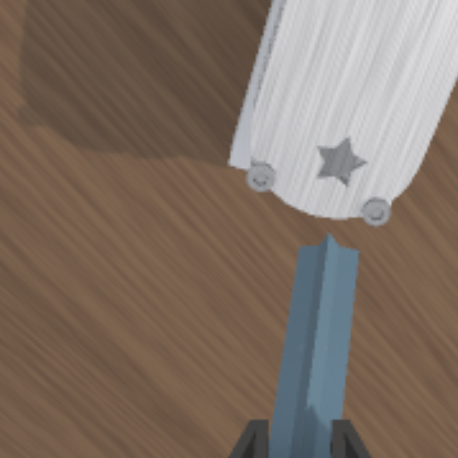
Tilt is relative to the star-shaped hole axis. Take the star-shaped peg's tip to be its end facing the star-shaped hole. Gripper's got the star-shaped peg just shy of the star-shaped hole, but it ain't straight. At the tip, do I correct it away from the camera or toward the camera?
Away
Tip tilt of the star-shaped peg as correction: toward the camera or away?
As correction, the tip should be tilted 18° away from the camera.
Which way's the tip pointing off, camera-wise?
Toward the camera.
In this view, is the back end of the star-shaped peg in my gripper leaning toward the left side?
Yes
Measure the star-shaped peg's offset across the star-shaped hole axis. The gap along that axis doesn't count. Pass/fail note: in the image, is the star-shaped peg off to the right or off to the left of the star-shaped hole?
Off to the left
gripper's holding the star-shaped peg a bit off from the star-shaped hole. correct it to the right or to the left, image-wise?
to the right
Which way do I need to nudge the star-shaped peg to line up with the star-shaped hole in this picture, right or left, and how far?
Right, 3 mm
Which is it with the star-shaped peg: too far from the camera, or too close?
Too far from the camera, 2 mm.
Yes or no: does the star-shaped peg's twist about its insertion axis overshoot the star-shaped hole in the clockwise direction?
No
